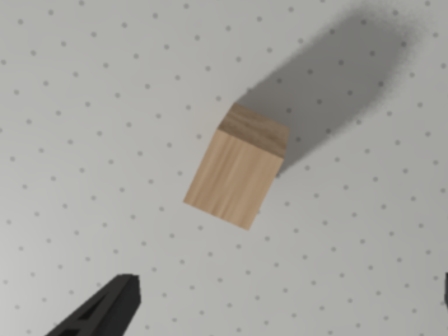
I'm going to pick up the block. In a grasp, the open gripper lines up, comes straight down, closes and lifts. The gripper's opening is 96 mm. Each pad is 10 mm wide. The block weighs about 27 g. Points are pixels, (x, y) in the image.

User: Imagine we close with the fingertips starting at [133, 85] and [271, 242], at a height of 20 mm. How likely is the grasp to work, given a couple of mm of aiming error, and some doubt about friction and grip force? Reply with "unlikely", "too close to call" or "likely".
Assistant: too close to call
